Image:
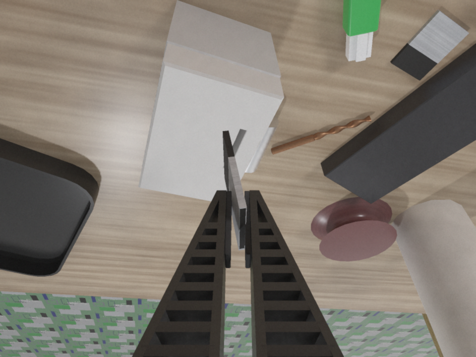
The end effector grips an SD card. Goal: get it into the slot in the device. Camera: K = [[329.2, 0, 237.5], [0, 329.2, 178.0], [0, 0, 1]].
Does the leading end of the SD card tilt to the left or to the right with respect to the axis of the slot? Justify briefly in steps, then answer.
Leading end at (226, 155)
30 mm back along its center line: (241, 225)
If it were straight, that would be at (227, 224)
The difference has a component of 13.9 px to the right
At about 3.32 px/mm, that's 13.9 / 3.32 = 4.2 mm
Its back end leans asin(4.2 / 30) = 8° that way, so its leading end points to the left
Answer: Left

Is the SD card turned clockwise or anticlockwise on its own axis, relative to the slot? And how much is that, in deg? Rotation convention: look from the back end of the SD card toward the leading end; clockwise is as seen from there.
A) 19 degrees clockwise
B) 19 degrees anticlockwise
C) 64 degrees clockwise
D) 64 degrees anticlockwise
B

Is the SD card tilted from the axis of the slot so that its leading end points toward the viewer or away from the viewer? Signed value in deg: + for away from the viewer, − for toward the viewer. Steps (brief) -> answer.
If it were straight, the SD card would be seen about 43° from end-on
It's seen about 46° from end-on
Its back end leans 46 - 43 = 3° away from the viewer, so its leading end points toward the viewer
Answer: -3

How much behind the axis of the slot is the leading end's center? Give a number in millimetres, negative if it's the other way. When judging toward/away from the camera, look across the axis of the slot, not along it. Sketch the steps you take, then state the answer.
Leading end at (226, 155), slot at (234, 150)
Gap along the axis ≈ 25.4 mm
Pushed straight in, it lands at (225, 113)
Its miss has a component of 36.9 px toward the viewer
Scale that way ≈ 1.79 px/mm
Offset = 36.9 / 1.79 = 20.6 mm
Answer: -20.6
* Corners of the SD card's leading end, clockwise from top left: (222, 130), (228, 129), (229, 176), (224, 177)
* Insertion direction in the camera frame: [-0.03, -0.73, 0.68]
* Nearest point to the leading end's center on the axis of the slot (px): (235, 192)
